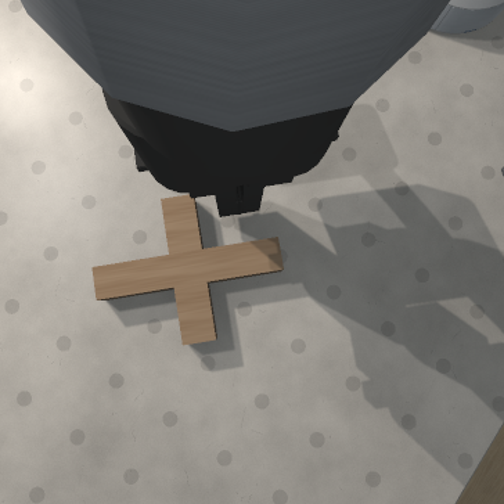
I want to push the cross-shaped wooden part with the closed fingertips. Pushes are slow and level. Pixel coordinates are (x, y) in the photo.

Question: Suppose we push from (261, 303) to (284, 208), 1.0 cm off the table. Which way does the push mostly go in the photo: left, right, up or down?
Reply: up

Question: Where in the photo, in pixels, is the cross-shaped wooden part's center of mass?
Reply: (189, 269)

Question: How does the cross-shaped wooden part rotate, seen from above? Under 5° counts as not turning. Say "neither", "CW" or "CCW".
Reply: CCW
